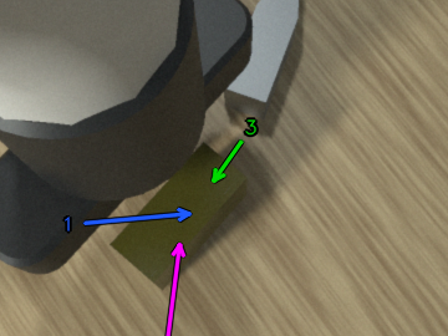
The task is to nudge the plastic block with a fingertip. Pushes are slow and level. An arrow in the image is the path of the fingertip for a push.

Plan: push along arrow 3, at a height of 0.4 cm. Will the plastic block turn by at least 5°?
No

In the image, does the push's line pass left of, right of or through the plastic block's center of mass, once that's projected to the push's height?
Through it

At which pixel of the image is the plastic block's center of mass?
(182, 218)

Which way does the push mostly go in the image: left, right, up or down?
down

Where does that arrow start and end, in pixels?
From (241, 141) to (214, 180)
